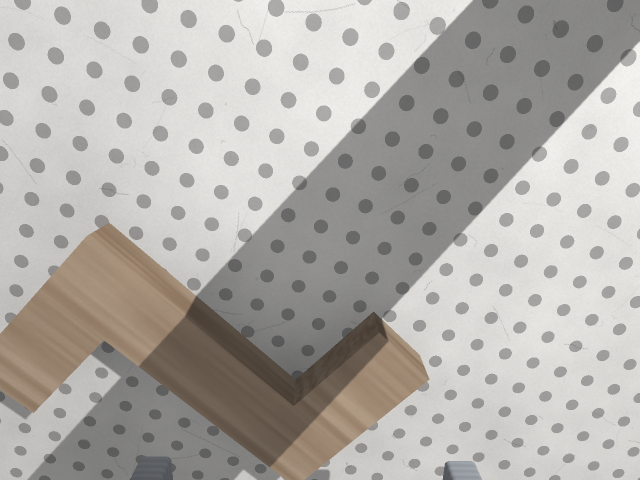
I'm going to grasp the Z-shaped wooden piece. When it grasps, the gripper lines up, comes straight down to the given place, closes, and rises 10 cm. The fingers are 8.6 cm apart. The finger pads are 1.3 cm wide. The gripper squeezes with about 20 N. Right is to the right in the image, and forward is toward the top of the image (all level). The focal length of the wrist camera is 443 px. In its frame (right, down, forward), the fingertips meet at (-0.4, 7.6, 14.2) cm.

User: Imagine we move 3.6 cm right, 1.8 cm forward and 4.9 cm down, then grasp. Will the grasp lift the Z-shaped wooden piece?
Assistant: No
